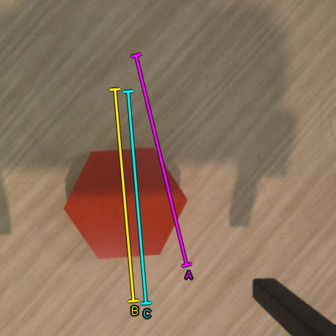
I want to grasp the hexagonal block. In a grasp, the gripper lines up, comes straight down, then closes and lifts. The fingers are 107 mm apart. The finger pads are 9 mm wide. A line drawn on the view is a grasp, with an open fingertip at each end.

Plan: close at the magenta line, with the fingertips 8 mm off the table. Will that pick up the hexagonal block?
No
